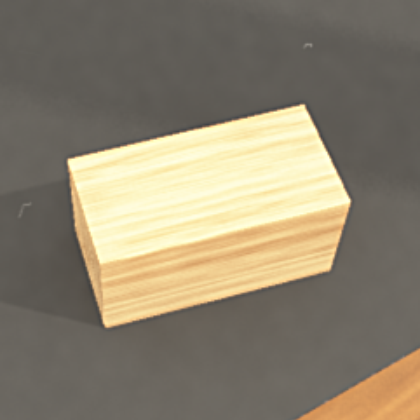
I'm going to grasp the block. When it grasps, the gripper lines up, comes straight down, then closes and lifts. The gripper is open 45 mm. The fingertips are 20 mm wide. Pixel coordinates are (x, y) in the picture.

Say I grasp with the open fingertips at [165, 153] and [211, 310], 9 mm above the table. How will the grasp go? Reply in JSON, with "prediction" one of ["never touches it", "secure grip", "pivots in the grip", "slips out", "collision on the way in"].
{"prediction": "secure grip"}
